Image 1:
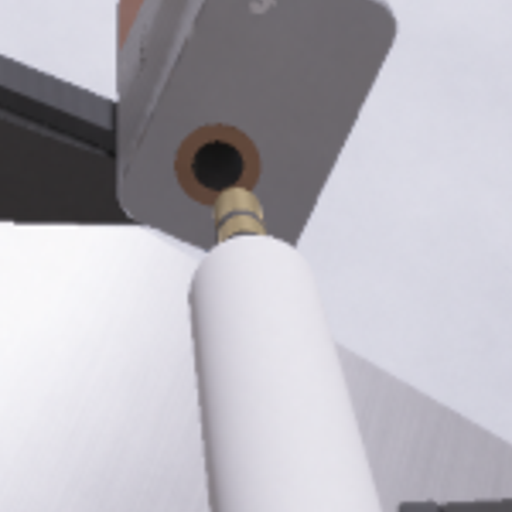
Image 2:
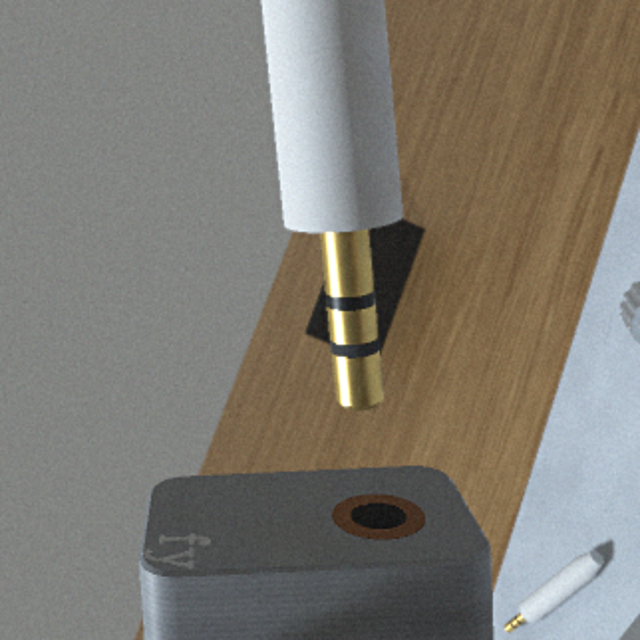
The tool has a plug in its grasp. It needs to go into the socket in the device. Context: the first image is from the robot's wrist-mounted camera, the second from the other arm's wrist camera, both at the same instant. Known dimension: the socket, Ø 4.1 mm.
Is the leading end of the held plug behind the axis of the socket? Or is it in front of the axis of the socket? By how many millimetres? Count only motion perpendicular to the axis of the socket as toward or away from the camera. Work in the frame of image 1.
in front, 0.5 mm

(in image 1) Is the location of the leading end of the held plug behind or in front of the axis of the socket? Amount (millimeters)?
in front, 0.5 mm

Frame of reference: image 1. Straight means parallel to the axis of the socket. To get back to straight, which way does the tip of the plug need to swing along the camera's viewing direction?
Toward the camera

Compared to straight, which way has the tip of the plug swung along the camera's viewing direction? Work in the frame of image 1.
Away from the camera

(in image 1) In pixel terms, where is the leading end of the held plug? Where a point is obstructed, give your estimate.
[236, 208]

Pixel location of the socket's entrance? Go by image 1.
[217, 165]

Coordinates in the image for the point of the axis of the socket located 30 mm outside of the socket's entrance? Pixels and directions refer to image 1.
[251, 390]

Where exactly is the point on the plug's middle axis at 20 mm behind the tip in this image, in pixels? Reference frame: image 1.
[263, 347]

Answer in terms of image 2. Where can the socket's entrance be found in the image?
[378, 516]

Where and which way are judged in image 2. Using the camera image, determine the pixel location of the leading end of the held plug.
[360, 404]

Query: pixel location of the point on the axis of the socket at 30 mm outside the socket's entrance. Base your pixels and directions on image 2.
[361, 114]

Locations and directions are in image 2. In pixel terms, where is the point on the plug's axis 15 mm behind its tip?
[341, 206]

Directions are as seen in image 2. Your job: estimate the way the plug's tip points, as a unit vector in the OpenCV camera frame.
[0.11, 0.99, 0.11]

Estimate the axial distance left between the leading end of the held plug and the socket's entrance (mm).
8.5 mm

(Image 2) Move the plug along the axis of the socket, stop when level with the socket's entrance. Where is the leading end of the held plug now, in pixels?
[365, 513]

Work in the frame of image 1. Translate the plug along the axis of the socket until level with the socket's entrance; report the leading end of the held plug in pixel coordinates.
[227, 157]

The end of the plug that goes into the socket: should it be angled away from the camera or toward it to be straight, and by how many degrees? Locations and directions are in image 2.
Toward the camera, 2°

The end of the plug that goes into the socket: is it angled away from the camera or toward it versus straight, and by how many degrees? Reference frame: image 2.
Away from the camera, 2°

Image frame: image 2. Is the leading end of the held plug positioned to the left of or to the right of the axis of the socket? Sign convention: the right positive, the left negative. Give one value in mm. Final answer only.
-1.0

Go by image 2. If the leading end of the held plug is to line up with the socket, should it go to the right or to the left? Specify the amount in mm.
right, 1.0 mm
